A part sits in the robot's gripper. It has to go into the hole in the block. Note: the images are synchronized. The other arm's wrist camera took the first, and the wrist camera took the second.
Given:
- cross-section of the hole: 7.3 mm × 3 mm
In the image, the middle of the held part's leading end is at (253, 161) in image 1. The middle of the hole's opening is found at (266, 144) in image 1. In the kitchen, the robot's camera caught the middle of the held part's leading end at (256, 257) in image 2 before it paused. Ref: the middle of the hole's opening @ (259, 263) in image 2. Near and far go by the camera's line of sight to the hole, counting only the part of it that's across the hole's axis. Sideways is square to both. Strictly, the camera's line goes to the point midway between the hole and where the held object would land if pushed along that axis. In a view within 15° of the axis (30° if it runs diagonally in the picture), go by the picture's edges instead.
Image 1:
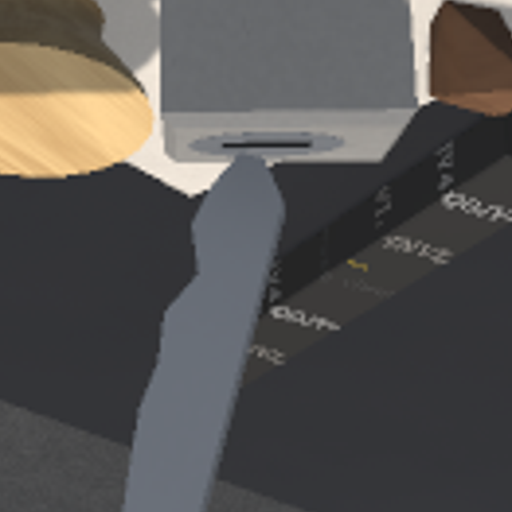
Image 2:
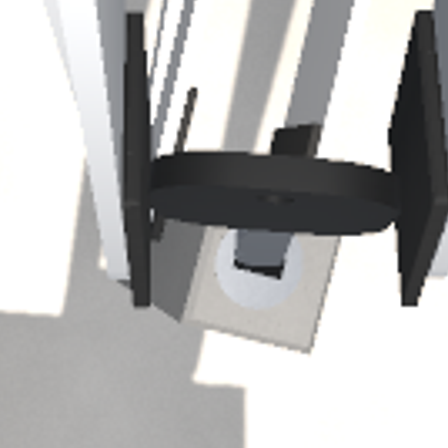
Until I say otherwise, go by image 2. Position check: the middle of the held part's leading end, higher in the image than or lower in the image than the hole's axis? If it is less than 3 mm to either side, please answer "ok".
ok

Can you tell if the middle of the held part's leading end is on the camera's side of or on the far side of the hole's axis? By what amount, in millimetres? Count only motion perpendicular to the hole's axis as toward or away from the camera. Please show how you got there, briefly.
Image 2: tip at (256, 257), hole at (259, 263)
Image 1: tip at (253, 161), hole at (266, 144)
Let g be the gap along the axis, d the offset away from image 2's camera, and s the offset downward in image 2
s ≈ -0.6 mm
In image 2 it looks -0.7 mm out along the axis: 0.31 g + 0.95 d = -0.7
In image 1 it looks 1.3 mm out along the axis: 0.99 g + 0.02 d + 0.15 s = 1.3
Solving: g = 1.4 mm, d = -1.2 mm
Final answer: 1.2 mm to the camera's side

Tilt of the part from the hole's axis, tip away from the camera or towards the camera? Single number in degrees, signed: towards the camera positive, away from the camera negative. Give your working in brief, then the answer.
Tip at (256, 257)
50 mm back along its center line: (274, 190)
If it were straight, that would be at (394, 309)
The difference has a component of 143.9 px towards the camera
At about 9.12 px/mm, that's 143.9 / 9.12 = 15.8 mm
Its back end leans asin(15.8 / 50) = 18° that way, so its tip points away from the camera
Final answer: -18

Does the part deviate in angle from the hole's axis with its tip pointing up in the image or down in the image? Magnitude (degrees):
8° down
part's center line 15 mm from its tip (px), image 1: (200, 349)
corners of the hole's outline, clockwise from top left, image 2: (238, 246), (286, 258), (280, 280), (232, 267)
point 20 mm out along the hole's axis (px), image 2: (305, 281)
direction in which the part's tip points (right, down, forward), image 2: [-0.01, 0.22, 0.97]
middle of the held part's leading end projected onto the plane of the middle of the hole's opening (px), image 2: (253, 255)
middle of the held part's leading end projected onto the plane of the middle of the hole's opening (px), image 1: (253, 143)
